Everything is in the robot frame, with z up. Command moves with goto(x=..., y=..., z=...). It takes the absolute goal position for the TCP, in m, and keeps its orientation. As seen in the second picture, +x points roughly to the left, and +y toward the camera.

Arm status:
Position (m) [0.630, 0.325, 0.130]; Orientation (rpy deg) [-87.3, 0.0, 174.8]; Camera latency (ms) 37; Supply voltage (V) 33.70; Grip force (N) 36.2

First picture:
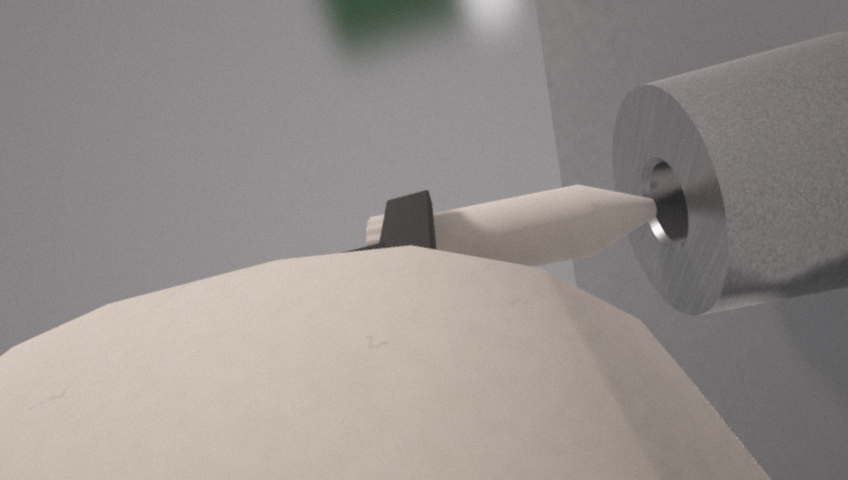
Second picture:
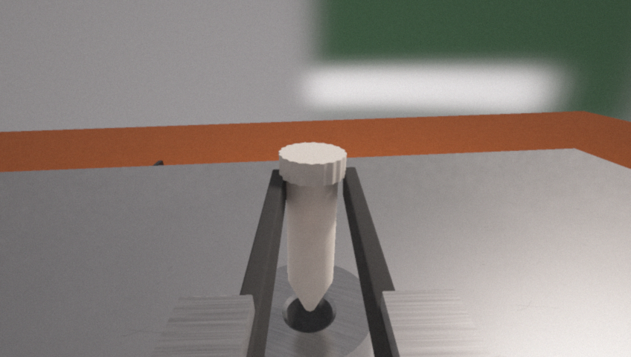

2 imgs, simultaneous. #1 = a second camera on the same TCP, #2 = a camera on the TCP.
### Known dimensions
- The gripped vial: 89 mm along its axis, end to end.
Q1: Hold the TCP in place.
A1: goto(x=0.630, y=0.325, z=0.130)
